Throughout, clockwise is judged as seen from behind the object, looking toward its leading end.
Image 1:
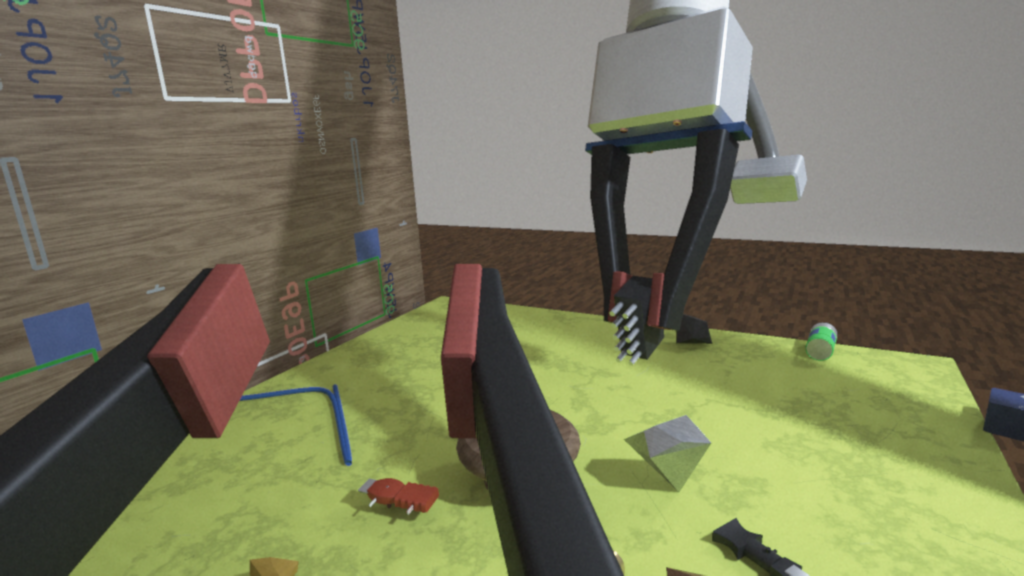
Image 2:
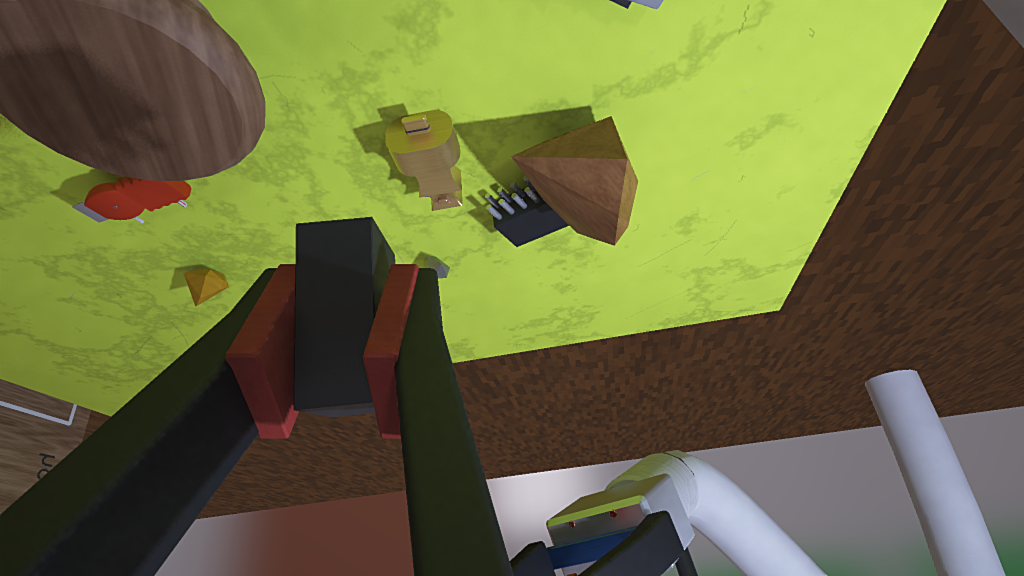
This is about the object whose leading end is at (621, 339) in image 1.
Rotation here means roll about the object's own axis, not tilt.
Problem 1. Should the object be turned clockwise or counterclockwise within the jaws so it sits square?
clockwise
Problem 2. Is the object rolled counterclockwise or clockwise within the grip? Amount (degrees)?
counterclockwise, 6°
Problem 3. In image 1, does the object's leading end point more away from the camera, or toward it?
toward
